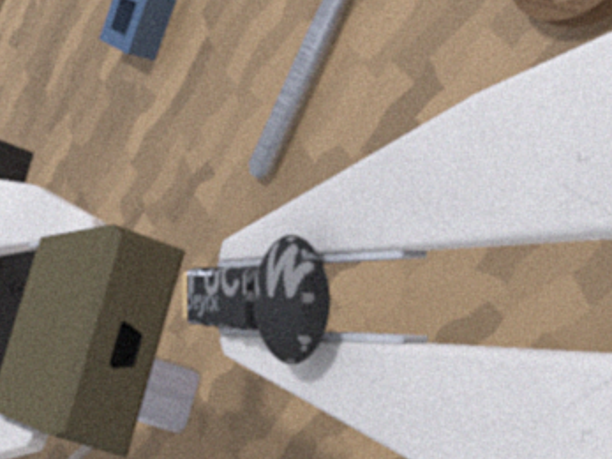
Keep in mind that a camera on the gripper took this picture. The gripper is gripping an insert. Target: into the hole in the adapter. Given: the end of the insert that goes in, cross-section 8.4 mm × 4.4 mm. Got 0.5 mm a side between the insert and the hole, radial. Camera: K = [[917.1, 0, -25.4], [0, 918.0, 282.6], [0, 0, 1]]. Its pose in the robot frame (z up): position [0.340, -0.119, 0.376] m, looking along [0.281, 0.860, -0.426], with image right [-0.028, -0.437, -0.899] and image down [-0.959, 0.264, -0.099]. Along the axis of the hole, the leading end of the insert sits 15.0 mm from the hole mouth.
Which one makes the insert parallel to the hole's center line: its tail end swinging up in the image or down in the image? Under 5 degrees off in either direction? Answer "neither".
neither
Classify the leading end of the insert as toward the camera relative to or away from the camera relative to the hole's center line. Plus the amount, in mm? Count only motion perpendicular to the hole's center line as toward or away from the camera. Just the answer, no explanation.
Away, 5 mm
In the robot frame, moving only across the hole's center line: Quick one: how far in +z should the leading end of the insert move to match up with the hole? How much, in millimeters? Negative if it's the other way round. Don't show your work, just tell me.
5
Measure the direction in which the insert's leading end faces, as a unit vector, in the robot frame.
[0.28, 0.92, -0.25]
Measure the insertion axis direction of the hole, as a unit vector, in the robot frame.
[0.26, 0.95, -0.17]
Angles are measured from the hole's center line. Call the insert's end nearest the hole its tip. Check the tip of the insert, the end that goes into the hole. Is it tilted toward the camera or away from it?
Away from it
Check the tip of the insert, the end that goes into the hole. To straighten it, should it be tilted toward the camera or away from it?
Toward the camera
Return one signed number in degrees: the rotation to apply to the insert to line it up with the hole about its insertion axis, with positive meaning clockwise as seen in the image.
18
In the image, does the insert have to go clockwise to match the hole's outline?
Yes.
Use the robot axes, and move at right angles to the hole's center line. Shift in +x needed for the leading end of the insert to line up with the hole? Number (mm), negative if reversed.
-10
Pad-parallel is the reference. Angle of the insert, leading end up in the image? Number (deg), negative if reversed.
1
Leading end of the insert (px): [193, 295]
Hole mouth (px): [126, 347]
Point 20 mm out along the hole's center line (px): [177, 353]
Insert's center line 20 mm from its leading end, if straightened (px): [258, 295]
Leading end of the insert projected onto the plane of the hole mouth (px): [154, 295]
